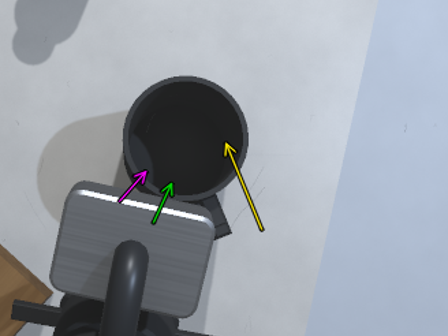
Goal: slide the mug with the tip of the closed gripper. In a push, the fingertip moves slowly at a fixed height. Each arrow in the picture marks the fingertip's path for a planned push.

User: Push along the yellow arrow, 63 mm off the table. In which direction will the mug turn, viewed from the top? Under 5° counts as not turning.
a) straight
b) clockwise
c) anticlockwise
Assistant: c

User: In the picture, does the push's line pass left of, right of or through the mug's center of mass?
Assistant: Right of it

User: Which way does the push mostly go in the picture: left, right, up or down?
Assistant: up
